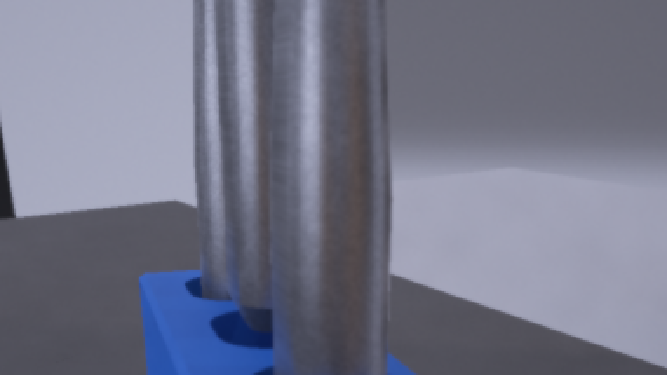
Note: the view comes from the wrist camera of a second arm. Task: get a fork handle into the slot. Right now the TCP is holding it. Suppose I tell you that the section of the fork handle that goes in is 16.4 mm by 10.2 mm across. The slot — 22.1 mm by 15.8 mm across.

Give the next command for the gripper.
It's lined up and straight, so push it straight in.
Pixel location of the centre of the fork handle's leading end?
(269, 323)
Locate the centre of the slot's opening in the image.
(271, 326)
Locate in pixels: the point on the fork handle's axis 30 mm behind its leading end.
(263, 85)
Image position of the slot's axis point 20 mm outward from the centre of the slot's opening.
(267, 172)
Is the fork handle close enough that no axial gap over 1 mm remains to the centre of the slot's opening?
Yes
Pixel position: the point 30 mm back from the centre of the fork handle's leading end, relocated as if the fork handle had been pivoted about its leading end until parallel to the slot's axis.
(263, 85)
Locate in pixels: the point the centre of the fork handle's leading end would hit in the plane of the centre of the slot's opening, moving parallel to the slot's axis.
(269, 324)
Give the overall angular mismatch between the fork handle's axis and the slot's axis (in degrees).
0.0°
